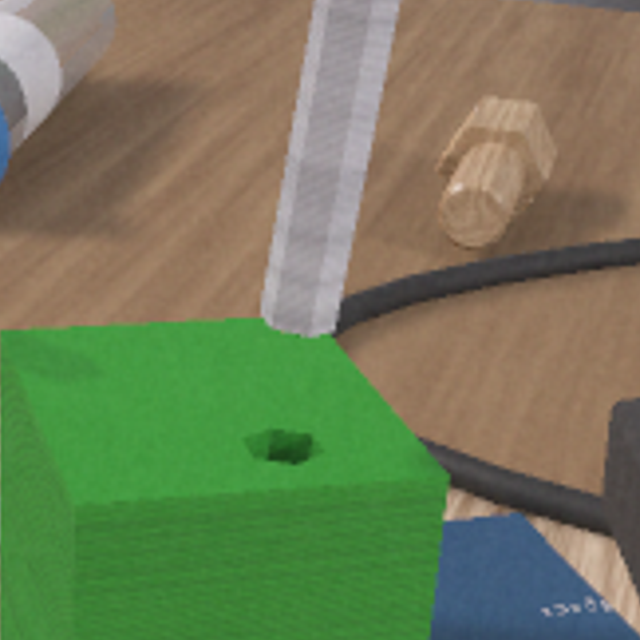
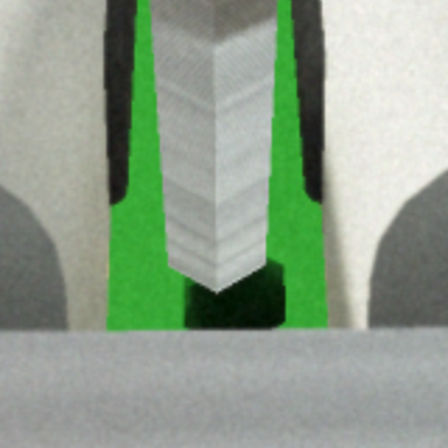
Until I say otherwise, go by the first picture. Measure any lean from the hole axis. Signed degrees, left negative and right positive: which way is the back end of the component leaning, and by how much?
+6°

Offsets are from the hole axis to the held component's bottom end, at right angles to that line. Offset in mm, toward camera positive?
1.0 mm
